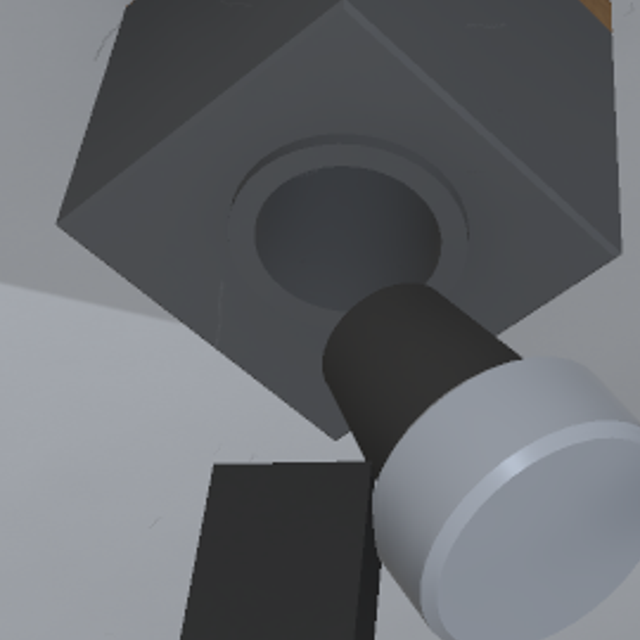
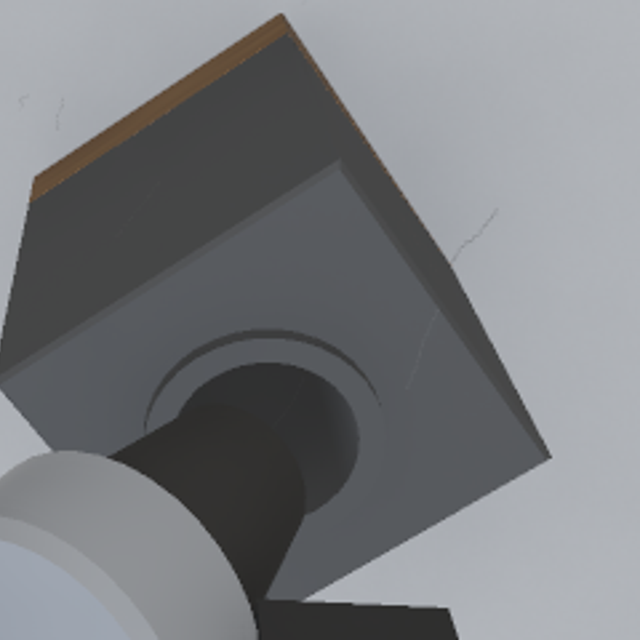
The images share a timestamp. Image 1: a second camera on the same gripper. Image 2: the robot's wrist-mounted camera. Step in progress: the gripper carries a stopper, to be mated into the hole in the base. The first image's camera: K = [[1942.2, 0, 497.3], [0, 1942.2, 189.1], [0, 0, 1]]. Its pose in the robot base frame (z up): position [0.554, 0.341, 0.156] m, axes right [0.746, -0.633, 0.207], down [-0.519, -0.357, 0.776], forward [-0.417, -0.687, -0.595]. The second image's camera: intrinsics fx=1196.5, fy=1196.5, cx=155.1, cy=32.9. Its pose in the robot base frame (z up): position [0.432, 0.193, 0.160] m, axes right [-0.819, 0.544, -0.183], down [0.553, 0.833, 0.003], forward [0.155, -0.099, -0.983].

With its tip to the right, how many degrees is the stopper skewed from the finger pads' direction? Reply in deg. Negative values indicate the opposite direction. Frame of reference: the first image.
-32

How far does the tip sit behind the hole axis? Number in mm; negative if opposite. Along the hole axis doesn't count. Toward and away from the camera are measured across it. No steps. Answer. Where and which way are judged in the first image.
3

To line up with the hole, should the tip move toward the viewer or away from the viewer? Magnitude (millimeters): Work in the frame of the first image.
Toward, 3 mm

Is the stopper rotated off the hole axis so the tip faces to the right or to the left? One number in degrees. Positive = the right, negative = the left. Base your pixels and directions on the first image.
-32

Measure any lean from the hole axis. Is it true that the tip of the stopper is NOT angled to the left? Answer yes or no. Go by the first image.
no

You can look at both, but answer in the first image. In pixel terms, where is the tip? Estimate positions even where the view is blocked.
(386, 343)

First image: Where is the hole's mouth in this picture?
(348, 241)

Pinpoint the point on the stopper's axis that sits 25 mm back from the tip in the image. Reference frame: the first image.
(527, 513)

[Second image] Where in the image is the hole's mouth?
(265, 445)

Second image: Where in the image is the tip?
(233, 477)

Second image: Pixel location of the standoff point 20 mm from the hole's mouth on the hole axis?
(290, 600)

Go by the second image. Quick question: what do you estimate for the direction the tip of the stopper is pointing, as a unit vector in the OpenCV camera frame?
[0.52, -0.18, 0.84]

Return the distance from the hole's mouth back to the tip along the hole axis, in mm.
10 mm

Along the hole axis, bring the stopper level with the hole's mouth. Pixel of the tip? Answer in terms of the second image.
(225, 407)

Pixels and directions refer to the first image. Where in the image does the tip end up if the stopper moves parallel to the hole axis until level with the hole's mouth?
(394, 271)

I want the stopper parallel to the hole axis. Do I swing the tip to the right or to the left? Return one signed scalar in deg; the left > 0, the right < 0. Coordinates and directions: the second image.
31

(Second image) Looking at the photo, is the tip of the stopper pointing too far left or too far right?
It's pointing too far right.
